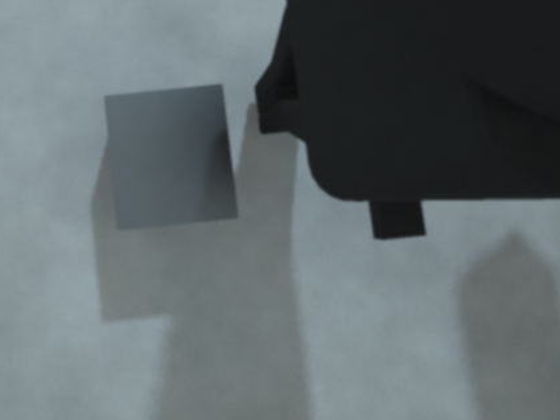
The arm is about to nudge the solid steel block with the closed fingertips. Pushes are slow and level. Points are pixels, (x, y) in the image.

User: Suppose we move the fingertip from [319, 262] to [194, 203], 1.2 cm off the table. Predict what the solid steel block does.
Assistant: It slides, and turns clockwise by about 15° (seen from above).
